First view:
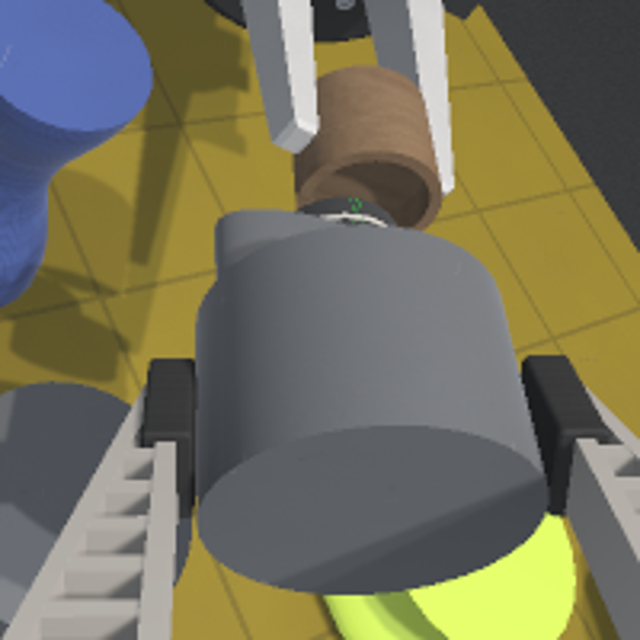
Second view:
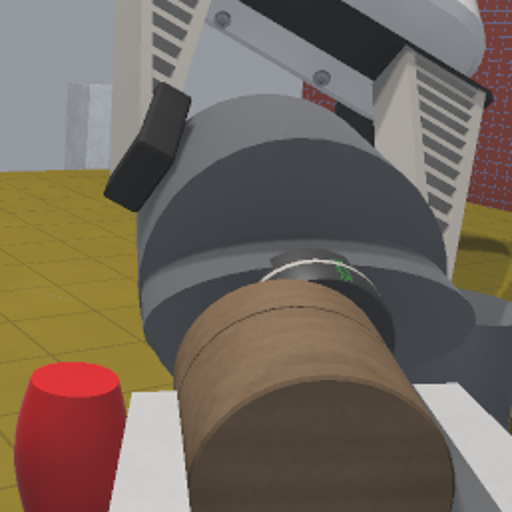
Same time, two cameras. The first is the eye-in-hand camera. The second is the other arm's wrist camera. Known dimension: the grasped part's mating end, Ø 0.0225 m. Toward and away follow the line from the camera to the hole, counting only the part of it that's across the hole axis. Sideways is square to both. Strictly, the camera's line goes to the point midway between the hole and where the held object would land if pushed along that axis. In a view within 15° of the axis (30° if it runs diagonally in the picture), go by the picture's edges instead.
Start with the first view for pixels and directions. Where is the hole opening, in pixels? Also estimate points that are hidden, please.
(369, 203)
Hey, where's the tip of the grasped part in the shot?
(336, 238)
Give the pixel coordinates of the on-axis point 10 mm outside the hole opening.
(374, 243)
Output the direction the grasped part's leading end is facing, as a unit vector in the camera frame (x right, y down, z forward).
[-0.02, -0.74, 0.68]
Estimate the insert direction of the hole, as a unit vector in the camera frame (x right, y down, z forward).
[-0.01, -0.74, 0.67]
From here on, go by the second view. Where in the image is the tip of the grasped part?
(319, 348)
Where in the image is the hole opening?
(279, 378)
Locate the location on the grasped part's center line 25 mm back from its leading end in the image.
(287, 276)
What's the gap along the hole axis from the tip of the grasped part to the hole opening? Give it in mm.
11 mm
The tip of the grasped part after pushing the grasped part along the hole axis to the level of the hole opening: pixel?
(337, 387)
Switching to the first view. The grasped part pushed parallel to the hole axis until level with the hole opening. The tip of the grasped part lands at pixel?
(331, 194)
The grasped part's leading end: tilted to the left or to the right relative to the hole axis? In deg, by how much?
Left, 1°
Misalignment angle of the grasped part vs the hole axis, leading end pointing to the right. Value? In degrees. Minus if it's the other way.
-1
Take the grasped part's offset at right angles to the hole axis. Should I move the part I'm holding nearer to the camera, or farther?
I should move it farther.
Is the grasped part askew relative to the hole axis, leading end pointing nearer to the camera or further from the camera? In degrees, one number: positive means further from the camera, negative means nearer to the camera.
+1
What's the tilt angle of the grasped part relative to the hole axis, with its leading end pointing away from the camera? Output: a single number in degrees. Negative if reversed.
+1
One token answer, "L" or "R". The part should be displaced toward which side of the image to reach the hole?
R
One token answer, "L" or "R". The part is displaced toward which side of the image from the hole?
L
